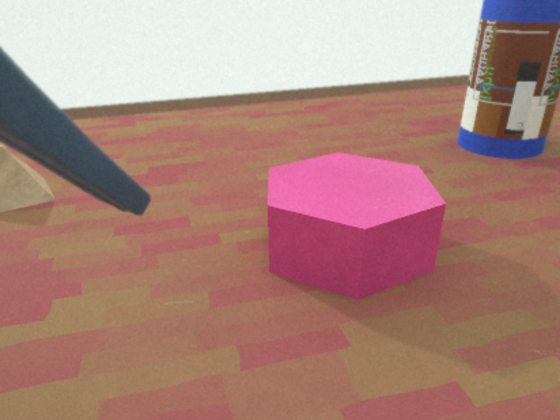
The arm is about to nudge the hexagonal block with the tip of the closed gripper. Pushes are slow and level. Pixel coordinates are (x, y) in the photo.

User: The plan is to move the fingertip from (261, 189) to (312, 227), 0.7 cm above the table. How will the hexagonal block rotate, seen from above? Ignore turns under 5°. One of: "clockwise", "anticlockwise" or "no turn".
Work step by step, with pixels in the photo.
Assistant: In the photo, it goes mostly right.
The center of mass is at (347, 216). Projected to the push's height, it's at (345, 234).
The push's line passes below the center of mass.
Pushing right, below the center of mass, turns it counterclockwise.
Answer: anticlockwise
